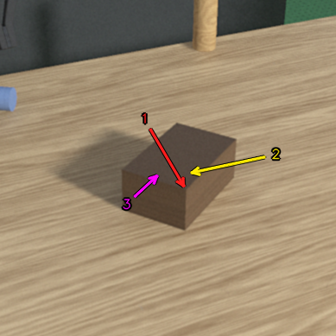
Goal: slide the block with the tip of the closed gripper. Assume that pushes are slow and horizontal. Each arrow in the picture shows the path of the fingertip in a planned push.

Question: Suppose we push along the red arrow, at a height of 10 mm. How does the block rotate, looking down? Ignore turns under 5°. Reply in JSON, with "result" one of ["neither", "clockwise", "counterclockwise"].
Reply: {"result": "clockwise"}
